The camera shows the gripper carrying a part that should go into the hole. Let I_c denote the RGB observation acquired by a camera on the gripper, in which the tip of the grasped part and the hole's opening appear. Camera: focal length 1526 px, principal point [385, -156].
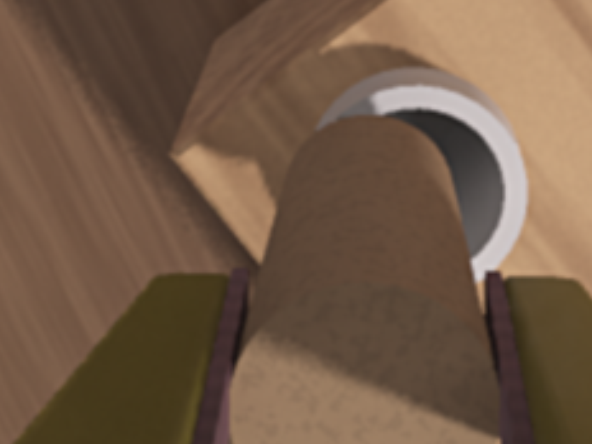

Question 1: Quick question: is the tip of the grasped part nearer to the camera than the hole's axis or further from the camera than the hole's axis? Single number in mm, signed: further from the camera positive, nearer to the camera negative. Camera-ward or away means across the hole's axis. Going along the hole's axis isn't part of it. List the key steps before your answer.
Tip at [368, 196], hole at [415, 194]
Gap along the axis ≈ 8.6 mm
Pushed straight in, it lands at [368, 165]
Its miss has a component of 29.7 px nearer to the camera
Scale that way ≈ 9.52 px/mm
Offset = 29.7 / 9.52 = 3.1 mm
Final answer: -3.1
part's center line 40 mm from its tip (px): [364, 406]
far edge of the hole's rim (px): [417, 279]
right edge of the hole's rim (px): [504, 191]
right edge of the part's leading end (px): [453, 194]
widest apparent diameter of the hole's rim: 179 px
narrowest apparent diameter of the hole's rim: 170 px
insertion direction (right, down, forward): [-0.01, -0.13, 0.99]
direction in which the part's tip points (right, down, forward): [-0.01, -0.13, 0.99]
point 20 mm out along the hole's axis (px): [421, 276]
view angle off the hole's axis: 21°
